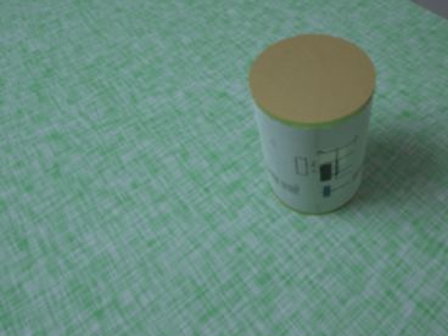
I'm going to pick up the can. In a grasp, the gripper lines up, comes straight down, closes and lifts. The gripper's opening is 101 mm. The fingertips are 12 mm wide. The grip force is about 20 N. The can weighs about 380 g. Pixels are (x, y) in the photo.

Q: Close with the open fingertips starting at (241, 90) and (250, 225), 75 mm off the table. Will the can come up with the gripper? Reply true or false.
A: false
